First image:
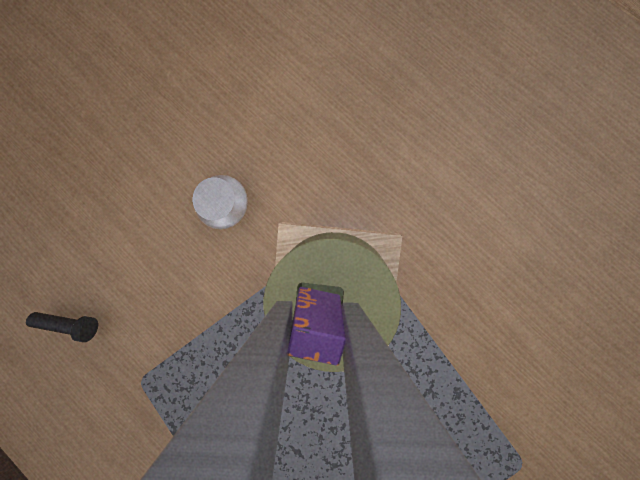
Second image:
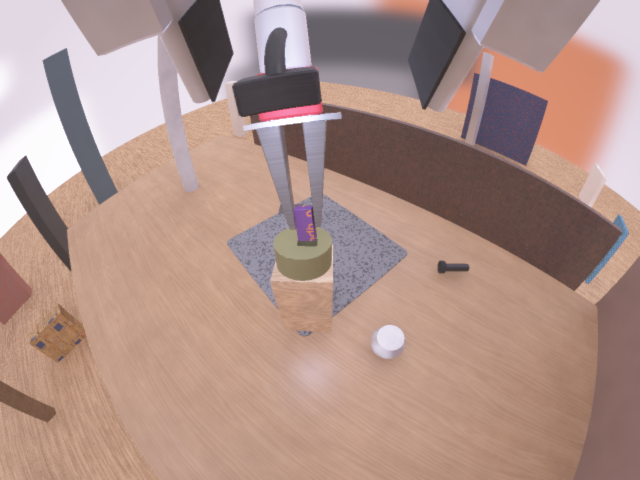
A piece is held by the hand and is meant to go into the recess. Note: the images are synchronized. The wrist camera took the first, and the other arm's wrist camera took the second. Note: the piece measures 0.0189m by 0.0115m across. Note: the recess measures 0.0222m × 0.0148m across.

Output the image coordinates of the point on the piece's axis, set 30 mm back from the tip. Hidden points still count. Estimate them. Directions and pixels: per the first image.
(316, 337)
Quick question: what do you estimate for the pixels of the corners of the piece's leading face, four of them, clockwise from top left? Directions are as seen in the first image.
(301, 287), (338, 295), (333, 315), (296, 307)
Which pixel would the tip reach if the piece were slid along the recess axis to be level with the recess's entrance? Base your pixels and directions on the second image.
(307, 242)
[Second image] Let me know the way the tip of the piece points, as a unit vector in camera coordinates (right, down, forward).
[0.10, 0.88, 0.47]
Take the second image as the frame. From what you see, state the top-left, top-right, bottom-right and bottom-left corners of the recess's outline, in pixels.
(298, 238), (317, 238), (317, 246), (296, 246)
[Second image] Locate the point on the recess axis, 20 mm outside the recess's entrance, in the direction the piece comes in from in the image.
(306, 226)
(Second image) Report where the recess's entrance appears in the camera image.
(307, 242)
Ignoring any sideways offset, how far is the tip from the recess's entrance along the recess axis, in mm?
5 mm
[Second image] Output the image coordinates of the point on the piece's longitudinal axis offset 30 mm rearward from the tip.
(304, 213)
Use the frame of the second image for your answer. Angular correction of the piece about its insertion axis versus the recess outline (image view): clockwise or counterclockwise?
counterclockwise
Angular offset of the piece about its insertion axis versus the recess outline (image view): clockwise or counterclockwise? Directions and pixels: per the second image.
clockwise
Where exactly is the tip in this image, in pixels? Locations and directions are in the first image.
(317, 301)
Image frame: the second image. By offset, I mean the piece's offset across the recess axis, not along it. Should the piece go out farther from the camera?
Yes
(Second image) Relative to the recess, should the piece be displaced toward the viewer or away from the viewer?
Away from the viewer
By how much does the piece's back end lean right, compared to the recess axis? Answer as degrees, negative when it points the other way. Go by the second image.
-4.3
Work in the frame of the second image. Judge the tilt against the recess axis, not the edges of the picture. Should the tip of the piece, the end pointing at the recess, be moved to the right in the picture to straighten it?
No
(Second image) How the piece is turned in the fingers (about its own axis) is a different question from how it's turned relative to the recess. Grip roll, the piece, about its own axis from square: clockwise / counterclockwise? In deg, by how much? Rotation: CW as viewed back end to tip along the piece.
Clockwise, 11.3 degrees
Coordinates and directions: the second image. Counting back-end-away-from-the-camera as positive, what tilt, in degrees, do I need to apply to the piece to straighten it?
-7.6 degrees
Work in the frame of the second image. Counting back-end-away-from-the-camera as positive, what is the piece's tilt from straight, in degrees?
7.6 degrees
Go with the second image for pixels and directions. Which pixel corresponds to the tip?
(307, 238)
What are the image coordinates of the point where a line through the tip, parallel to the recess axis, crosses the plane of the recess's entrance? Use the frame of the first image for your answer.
(318, 298)
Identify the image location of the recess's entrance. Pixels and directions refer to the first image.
(319, 299)
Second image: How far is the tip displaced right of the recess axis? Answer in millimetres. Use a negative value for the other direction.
1
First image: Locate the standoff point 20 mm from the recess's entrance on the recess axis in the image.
(315, 314)
